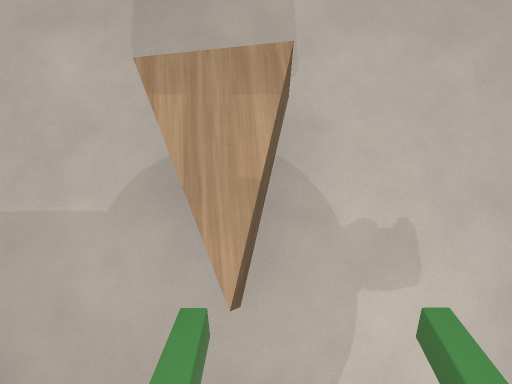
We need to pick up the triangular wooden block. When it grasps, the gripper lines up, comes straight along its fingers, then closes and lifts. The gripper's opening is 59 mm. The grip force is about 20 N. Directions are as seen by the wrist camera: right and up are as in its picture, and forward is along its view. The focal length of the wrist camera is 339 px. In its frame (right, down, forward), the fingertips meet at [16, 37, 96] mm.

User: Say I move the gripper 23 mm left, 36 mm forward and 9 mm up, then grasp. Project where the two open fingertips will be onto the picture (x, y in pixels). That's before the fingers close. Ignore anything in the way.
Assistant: [163, 263] and [315, 263]

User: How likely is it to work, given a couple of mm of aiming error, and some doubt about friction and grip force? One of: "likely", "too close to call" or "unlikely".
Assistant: likely

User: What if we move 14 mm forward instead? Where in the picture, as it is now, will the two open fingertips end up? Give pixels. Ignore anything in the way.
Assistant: [213, 306] and [396, 306]

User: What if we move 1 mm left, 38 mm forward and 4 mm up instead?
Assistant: [220, 275] and [370, 274]

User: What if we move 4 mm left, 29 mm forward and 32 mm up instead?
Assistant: [207, 207] and [368, 205]
